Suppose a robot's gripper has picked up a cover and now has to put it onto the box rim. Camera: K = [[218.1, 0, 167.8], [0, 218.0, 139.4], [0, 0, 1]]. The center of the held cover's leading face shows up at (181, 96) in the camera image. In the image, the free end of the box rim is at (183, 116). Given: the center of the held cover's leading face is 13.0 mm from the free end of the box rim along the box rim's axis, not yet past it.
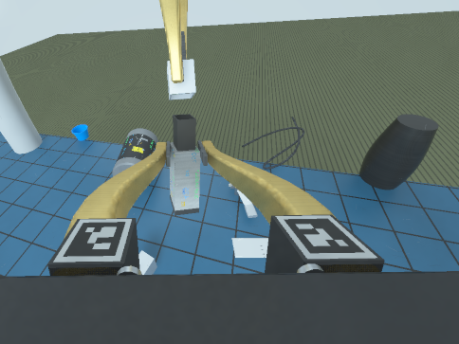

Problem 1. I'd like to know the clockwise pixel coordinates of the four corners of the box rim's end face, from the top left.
(172, 114), (189, 113), (196, 119), (177, 120)

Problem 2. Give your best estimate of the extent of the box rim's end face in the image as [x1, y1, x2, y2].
[172, 113, 196, 120]

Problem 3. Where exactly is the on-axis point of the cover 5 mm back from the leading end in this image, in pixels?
(181, 89)

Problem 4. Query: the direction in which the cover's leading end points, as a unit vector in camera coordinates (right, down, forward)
[0.08, 1.00, 0.01]

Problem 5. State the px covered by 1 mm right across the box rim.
1.4

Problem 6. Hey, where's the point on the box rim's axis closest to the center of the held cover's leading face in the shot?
(183, 98)

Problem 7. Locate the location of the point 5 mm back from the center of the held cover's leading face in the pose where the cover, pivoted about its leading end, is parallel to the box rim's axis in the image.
(181, 89)

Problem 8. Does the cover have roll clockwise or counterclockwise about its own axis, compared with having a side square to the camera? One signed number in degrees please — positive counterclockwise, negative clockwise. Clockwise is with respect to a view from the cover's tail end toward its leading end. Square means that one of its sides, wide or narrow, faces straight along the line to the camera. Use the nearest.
6

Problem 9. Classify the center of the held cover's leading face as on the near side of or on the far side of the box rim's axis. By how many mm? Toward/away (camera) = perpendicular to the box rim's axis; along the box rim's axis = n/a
Unclear from this view: somewhere between 5.0 mm to the far side and 18.0 mm to the far side. A closer look or another angle would help.

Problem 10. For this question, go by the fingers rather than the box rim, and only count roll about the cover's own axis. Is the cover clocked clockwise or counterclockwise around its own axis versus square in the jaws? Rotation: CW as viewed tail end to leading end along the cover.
Counterclockwise

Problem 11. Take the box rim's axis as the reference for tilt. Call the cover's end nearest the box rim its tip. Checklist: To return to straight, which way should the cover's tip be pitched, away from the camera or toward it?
The tip should be pitched 18° away from the camera.

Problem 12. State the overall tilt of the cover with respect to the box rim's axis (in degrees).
18

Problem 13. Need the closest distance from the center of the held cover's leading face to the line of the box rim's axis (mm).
7.1
